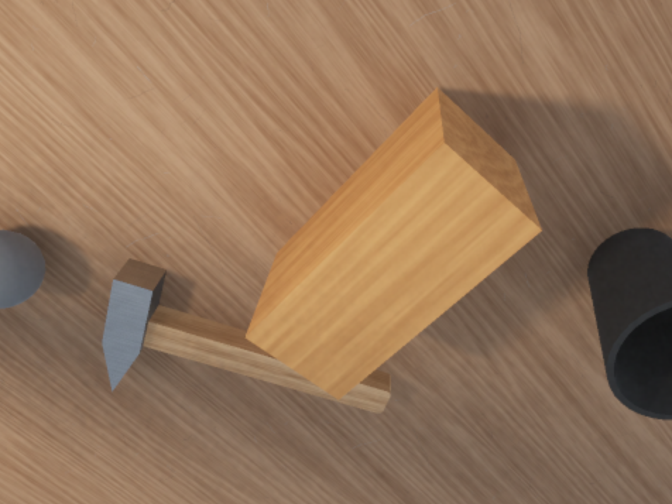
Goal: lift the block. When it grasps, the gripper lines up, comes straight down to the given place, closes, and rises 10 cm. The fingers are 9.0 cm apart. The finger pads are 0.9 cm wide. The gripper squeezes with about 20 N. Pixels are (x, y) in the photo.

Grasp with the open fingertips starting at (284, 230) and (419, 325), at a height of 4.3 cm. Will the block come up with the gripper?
Yes
